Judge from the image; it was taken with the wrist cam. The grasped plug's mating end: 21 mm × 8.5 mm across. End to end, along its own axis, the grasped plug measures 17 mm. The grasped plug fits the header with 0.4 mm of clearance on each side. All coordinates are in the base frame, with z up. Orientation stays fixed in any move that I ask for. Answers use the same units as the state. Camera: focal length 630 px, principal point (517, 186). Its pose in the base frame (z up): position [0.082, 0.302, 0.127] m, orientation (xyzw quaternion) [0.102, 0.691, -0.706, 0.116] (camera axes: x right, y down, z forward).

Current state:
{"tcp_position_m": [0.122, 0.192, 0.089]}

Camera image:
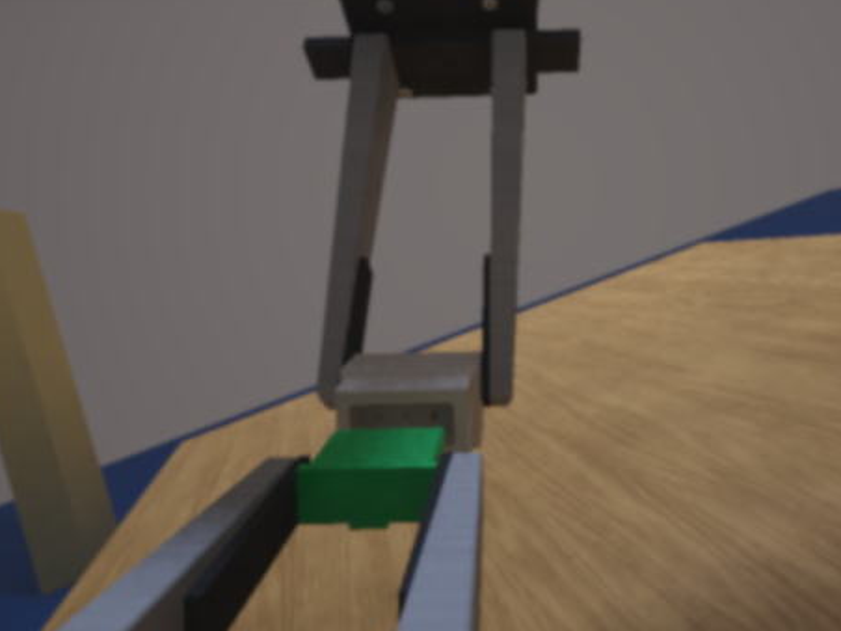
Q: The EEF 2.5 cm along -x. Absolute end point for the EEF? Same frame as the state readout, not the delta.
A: [0.097, 0.192, 0.089]
